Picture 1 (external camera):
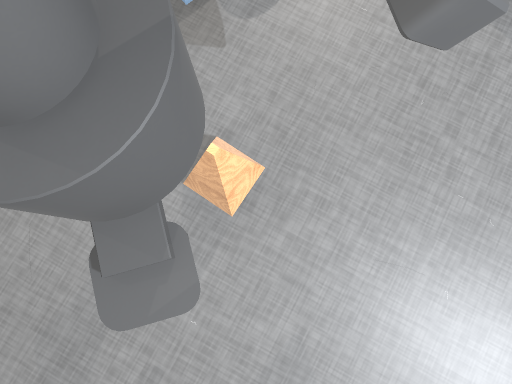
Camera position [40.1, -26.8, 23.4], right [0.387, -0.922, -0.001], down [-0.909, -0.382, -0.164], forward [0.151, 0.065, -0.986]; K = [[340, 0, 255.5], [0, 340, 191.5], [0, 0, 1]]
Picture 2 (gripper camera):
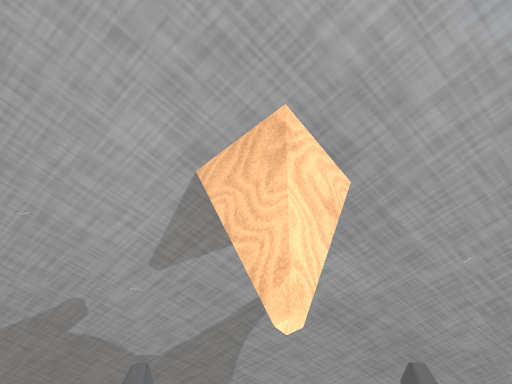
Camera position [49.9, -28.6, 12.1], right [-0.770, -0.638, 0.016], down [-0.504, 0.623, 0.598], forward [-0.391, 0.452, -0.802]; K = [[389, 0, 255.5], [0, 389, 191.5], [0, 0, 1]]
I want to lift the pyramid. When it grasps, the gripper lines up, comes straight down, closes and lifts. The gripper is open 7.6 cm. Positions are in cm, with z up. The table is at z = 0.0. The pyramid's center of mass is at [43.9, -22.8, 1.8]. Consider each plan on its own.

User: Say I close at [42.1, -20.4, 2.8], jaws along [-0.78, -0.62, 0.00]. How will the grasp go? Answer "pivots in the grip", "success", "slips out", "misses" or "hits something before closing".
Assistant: misses

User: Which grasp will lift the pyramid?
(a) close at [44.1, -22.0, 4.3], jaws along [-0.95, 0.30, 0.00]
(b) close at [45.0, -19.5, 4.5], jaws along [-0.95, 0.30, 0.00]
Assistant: (a)

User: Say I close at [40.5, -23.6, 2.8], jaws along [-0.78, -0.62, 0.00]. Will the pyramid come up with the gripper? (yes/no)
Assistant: no

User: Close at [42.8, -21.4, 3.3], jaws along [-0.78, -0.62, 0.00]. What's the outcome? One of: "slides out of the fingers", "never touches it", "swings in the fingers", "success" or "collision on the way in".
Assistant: slides out of the fingers

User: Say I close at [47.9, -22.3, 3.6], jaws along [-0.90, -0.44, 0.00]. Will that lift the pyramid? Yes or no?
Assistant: No
